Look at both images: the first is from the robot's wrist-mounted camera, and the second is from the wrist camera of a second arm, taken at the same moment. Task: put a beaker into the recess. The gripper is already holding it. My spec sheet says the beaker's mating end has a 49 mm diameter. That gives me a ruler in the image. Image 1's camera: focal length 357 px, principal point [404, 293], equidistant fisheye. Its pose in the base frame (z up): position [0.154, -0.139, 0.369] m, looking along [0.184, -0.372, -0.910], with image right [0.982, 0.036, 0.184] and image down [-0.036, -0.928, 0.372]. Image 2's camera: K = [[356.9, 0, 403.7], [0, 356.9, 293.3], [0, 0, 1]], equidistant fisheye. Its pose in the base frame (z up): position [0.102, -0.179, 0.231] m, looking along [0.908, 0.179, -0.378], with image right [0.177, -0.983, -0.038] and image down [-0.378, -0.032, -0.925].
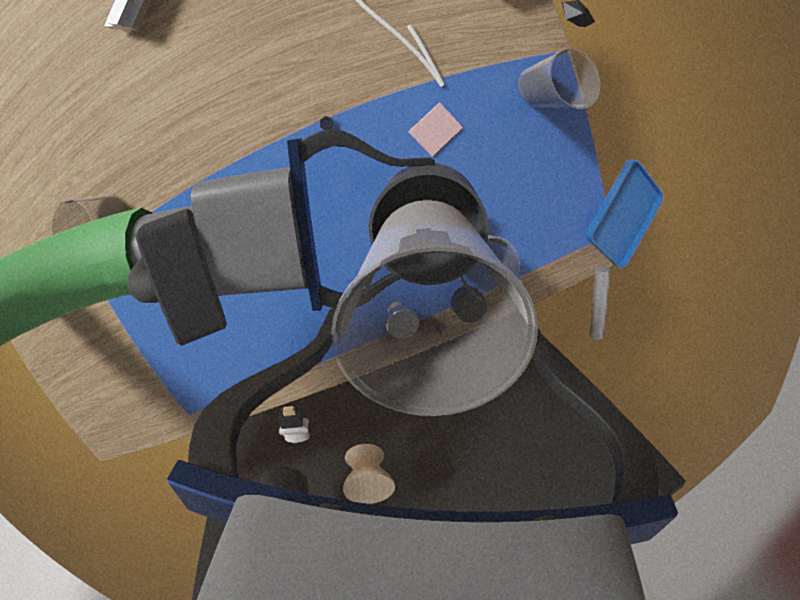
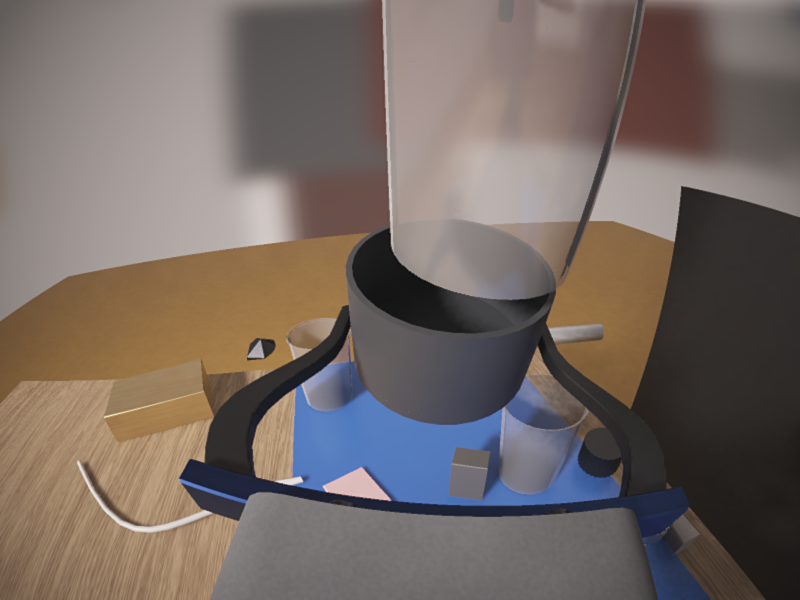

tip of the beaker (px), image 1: [427, 249]
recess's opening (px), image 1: [428, 231]
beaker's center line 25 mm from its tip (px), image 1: [429, 271]
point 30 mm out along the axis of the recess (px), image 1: [428, 253]
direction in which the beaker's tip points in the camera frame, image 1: [0.02, -0.48, 0.87]
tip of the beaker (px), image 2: [481, 246]
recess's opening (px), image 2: [452, 263]
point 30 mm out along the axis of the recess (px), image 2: [464, 160]
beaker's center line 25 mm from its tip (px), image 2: [495, 157]
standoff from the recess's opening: 6.7 mm
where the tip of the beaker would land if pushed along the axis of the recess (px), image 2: [478, 267]
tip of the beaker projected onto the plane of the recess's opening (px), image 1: [427, 244]
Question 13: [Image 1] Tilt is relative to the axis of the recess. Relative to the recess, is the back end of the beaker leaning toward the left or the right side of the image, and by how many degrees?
Toward the right side, 3 degrees
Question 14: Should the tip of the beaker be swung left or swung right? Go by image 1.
It should be swung right.
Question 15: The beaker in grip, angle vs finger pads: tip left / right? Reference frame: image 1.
left
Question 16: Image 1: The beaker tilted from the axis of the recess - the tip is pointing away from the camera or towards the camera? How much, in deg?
1° towards
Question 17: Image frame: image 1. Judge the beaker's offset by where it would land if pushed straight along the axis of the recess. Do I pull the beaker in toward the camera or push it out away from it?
Pull it in toward the camera, 7.2 mm.
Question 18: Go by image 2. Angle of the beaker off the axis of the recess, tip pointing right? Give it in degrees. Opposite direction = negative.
-1
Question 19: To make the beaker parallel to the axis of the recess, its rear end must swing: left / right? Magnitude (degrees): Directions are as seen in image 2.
1° left
